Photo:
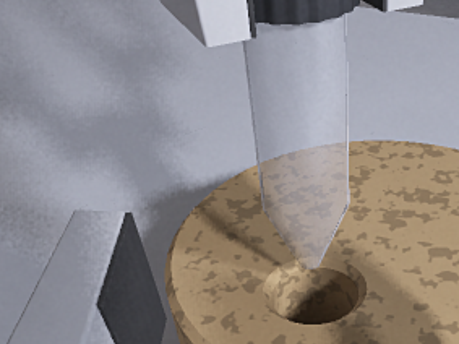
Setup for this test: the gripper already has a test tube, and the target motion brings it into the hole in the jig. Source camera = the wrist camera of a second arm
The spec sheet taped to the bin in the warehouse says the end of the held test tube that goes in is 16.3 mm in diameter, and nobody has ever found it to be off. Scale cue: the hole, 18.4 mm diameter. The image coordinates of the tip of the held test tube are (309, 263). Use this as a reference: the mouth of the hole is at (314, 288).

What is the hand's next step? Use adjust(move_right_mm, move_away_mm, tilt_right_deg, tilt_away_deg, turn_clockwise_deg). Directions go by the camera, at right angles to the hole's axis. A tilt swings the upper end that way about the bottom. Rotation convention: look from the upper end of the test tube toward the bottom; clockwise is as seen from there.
adjust(0.7, -0.3, 0, 0, 0)
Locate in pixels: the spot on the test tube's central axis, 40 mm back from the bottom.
(296, 68)
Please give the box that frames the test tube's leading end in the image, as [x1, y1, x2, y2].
[299, 257, 319, 269]
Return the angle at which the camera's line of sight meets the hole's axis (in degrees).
50°
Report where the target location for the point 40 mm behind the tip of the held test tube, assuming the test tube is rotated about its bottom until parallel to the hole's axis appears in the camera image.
(296, 67)
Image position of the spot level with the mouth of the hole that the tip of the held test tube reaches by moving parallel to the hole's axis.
(311, 287)
